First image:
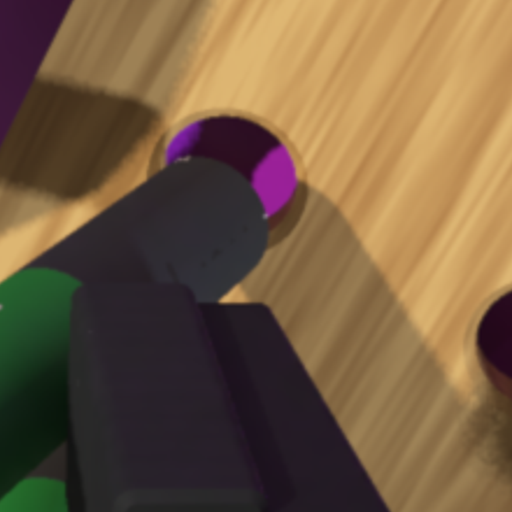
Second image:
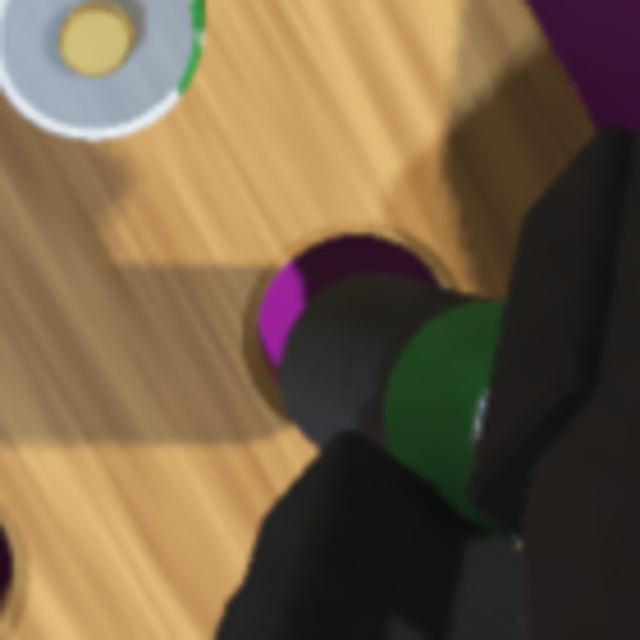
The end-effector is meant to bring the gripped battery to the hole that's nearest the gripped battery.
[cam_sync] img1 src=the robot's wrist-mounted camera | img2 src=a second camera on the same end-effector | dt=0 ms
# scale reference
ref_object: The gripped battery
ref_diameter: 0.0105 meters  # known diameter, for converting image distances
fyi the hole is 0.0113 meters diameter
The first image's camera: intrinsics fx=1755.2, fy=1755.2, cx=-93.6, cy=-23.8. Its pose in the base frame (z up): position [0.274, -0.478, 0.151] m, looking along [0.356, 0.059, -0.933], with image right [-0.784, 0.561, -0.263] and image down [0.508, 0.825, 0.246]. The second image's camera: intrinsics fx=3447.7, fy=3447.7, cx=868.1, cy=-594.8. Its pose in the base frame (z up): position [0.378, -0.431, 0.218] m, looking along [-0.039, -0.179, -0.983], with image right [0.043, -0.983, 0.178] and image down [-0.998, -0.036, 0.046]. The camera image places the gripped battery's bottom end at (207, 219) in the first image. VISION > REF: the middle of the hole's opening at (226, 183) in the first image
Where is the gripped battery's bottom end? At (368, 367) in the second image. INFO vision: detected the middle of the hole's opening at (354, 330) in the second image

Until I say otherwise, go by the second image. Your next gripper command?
Swing the gripped battery's back end 12 degrees to the left and 12 degrees further from the camera, pivoting on its leading end. Move the gripped battery 0.6 mm to the left. Then slide it straight in.
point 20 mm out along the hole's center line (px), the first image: (200, 281)
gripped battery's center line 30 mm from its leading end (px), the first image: (25, 364)
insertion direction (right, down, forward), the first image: [0.26, -0.25, 0.93]
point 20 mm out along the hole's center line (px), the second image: (365, 445)
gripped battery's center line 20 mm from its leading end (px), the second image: (455, 396)
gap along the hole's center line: 8.4 mm
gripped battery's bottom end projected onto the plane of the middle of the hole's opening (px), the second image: (363, 322)
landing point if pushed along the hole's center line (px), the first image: (217, 181)
